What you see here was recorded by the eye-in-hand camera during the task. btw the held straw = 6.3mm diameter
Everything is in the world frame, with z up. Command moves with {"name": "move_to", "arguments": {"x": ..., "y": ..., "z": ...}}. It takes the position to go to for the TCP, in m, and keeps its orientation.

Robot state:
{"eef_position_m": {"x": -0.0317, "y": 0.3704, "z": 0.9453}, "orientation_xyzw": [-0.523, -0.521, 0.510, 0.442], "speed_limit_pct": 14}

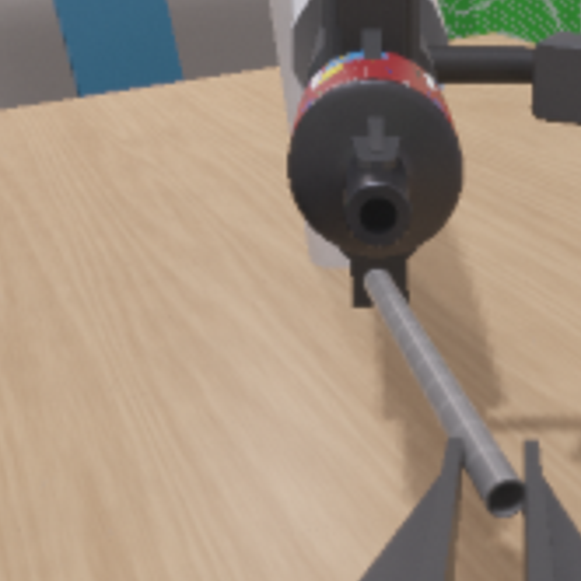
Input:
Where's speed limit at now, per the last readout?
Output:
14%
